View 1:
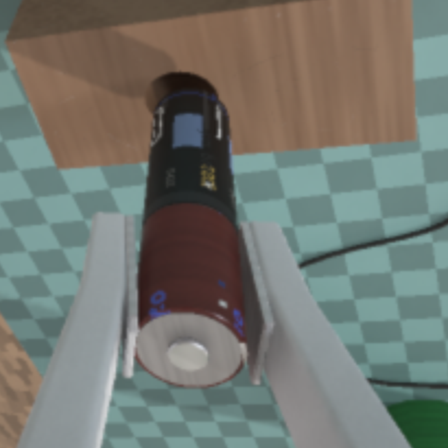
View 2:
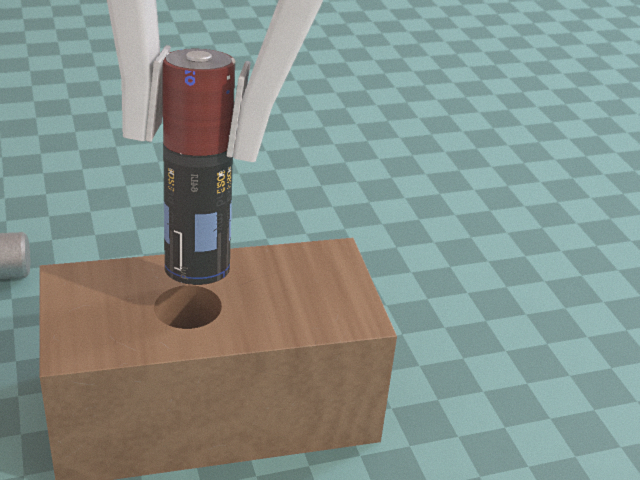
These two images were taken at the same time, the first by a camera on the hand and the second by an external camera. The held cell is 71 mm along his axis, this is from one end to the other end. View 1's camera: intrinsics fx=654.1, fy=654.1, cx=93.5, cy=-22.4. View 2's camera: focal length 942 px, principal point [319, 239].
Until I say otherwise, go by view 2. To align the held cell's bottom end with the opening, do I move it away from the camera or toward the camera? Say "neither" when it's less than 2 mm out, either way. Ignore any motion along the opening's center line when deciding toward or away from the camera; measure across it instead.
toward
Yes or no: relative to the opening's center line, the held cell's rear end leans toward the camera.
no
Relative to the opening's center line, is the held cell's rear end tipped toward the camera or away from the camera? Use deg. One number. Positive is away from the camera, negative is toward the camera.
8
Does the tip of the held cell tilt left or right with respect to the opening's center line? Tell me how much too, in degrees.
left, 1 degree
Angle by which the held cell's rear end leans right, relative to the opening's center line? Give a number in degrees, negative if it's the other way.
1
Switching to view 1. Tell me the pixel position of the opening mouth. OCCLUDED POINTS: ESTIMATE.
[181, 100]
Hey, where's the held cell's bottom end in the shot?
[190, 119]
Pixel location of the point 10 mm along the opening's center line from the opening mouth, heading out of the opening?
[180, 124]
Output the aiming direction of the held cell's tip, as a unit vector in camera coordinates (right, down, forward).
[0.14, -0.40, 0.91]
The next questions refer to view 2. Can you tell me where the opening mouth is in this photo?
[188, 306]
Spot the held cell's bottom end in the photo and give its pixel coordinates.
[197, 269]
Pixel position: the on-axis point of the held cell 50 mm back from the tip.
[198, 123]
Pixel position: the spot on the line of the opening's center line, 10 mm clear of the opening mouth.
[187, 282]
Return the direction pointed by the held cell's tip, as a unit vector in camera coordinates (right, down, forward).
[-0.07, 0.88, 0.47]
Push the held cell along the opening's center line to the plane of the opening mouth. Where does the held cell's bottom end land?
[197, 298]
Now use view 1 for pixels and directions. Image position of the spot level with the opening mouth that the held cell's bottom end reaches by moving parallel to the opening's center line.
[191, 89]
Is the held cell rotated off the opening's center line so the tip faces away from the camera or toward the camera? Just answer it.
away
